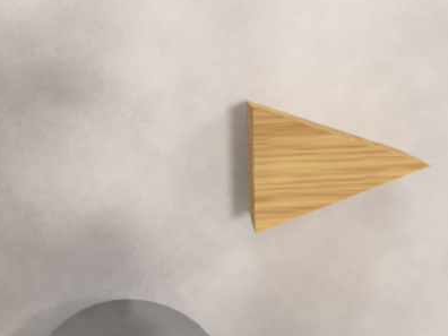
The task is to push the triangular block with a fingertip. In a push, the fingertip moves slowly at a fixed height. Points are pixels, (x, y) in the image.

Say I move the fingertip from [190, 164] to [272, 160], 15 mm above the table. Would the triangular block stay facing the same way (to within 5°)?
Yes.
